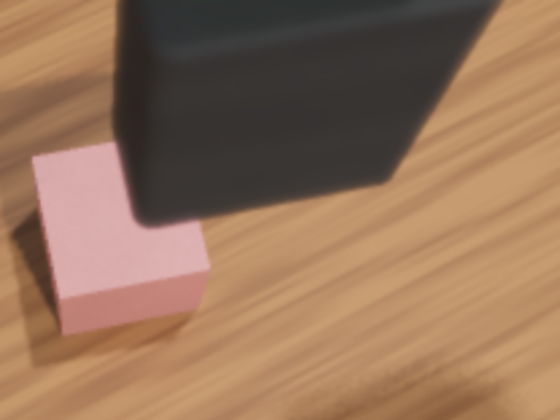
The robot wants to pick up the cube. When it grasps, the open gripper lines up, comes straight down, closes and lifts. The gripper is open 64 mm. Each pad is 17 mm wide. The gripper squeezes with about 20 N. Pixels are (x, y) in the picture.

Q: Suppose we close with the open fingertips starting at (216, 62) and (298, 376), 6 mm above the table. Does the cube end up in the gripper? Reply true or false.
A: false
